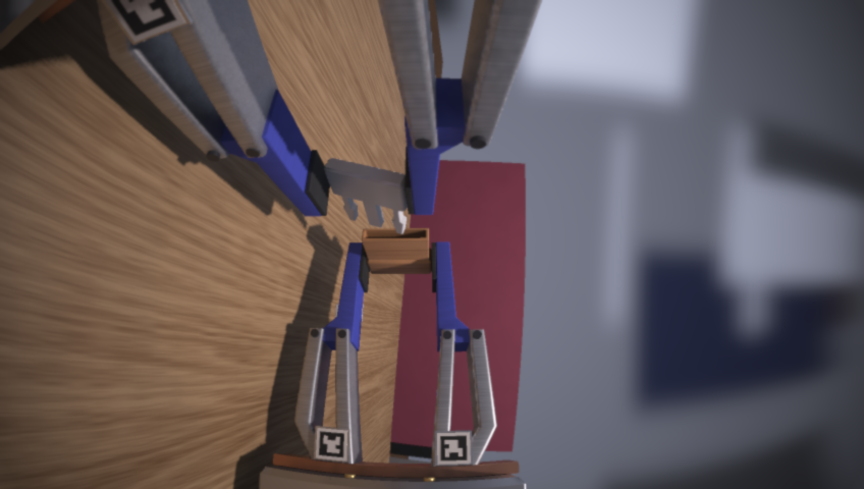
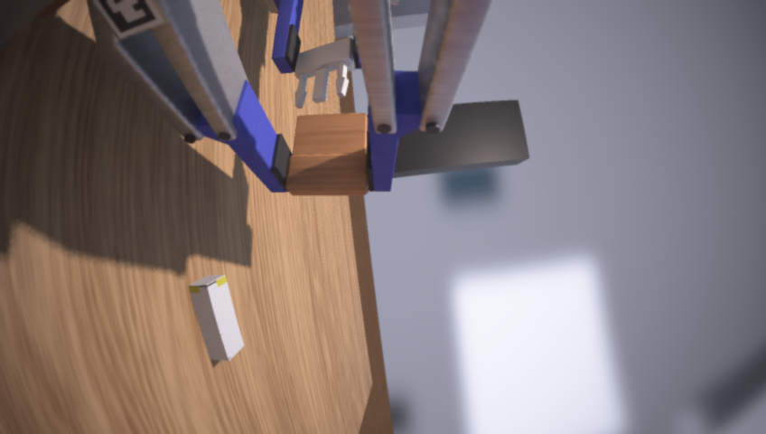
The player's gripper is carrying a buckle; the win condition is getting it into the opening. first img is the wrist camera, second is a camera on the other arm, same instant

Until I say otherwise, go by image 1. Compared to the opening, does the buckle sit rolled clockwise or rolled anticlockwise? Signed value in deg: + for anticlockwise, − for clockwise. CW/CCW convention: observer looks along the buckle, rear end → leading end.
-18
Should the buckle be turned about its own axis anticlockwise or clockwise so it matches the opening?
Anticlockwise
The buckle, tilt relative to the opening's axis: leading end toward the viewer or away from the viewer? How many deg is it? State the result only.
0 deg
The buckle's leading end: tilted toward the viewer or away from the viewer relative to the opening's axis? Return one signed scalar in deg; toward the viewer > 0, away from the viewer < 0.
0
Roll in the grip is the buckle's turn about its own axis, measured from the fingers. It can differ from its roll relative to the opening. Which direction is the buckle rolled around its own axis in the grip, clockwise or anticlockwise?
Clockwise
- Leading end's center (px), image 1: [376, 223]
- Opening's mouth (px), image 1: [395, 234]
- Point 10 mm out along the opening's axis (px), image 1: [393, 224]
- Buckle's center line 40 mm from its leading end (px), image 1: [363, 171]
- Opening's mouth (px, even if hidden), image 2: [332, 117]
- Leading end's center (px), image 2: [319, 100]
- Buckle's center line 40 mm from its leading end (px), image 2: [325, 48]
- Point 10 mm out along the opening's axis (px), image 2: [333, 101]
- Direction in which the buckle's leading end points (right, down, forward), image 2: [0.01, 0.96, -0.26]
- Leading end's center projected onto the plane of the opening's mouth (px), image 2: [316, 117]
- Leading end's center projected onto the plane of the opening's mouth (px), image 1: [379, 234]
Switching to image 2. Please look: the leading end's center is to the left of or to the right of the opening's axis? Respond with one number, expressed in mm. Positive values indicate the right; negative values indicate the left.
-8.0
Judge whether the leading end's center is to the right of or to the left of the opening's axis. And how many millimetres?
Left, 8.0 mm
